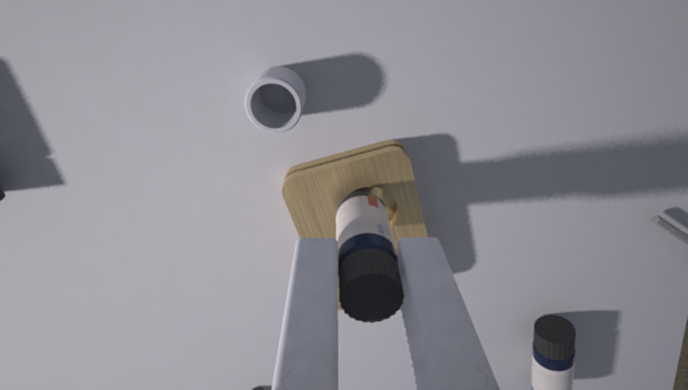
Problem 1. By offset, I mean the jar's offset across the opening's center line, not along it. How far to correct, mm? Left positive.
-3.1 mm

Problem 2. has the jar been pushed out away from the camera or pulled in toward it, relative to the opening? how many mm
pulled in toward the camera, 2.9 mm
